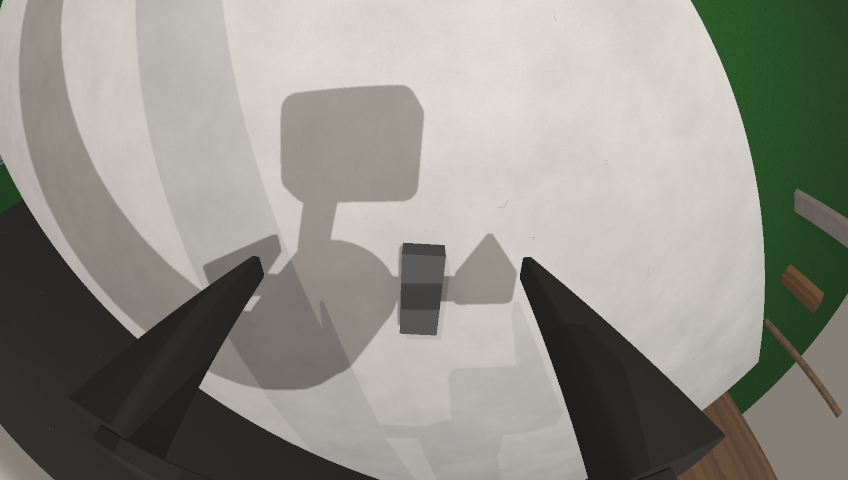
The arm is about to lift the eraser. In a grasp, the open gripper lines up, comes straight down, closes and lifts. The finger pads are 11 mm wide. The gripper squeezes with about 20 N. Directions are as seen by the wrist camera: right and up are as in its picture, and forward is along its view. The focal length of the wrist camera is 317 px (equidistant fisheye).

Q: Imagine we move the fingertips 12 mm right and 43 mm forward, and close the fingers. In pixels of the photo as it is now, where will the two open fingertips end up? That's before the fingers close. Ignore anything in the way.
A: (318, 261) and (519, 260)

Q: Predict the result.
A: It's held firmly, and lifts cleanly.
